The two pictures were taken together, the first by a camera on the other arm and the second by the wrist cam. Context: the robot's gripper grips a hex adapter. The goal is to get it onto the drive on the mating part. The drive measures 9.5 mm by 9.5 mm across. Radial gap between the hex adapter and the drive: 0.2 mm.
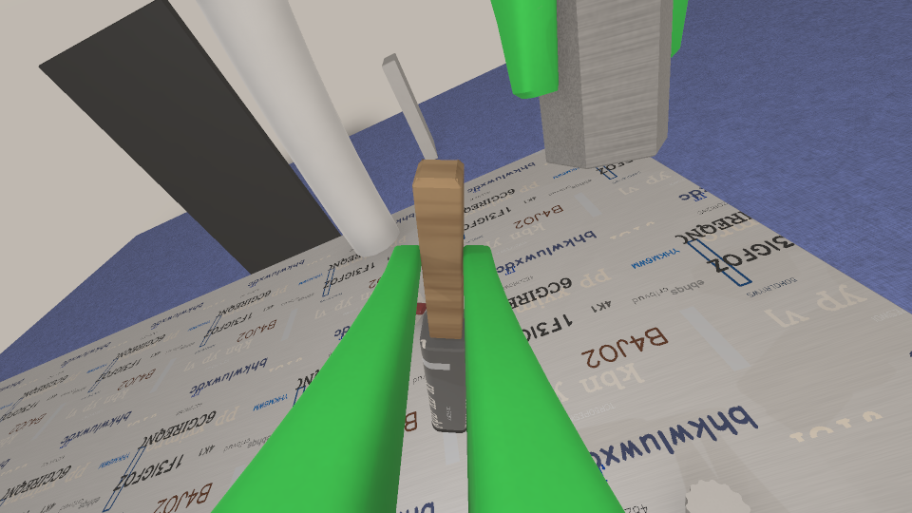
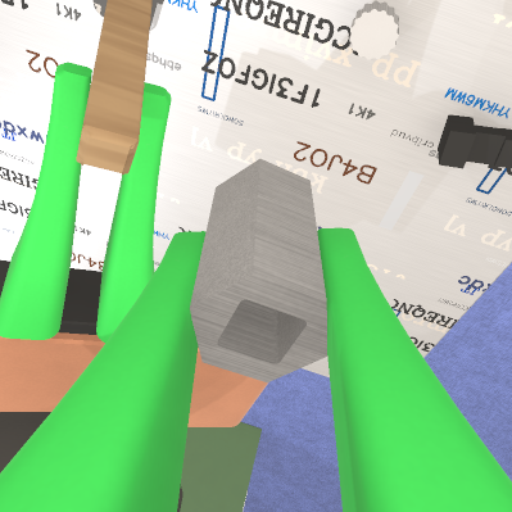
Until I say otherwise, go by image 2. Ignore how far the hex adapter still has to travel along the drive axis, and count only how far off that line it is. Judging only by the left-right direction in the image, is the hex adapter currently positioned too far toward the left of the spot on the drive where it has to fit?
No
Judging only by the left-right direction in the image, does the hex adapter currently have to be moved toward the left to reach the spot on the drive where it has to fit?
Yes
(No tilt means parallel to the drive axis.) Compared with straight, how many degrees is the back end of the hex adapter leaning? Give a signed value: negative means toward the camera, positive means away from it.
-20°
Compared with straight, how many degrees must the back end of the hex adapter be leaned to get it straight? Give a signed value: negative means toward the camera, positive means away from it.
+20°
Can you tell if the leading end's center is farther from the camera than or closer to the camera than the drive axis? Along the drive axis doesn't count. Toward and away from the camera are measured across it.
Farther
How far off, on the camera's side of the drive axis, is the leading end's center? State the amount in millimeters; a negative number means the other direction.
-8.5
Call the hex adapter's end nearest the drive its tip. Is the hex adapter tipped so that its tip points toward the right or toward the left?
Its tip points toward the right.
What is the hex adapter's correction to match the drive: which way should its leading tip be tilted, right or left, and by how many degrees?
Left, 8 degrees
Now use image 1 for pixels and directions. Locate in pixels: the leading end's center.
[604, 151]
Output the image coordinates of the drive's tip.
[438, 168]
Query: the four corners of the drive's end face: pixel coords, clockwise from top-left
[421, 158], [460, 159], [457, 179], [415, 178]
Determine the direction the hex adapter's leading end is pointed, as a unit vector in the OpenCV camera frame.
[0.23, 0.87, 0.44]
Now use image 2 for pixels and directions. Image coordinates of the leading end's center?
[265, 206]
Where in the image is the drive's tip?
[106, 156]
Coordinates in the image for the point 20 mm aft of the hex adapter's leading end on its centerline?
[263, 267]
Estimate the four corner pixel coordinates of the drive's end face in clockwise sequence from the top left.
[86, 134], [133, 146], [124, 175], [79, 165]
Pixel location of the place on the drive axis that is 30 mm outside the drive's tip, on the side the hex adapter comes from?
[84, 305]
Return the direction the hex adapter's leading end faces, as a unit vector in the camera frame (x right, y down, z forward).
[0.01, -0.59, 0.81]
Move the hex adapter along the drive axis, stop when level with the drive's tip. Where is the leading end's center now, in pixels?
[263, 192]
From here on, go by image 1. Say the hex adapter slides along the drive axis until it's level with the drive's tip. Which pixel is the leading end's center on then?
[599, 169]
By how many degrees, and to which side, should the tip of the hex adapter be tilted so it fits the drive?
16° to the left
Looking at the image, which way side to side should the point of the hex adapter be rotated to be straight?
Left
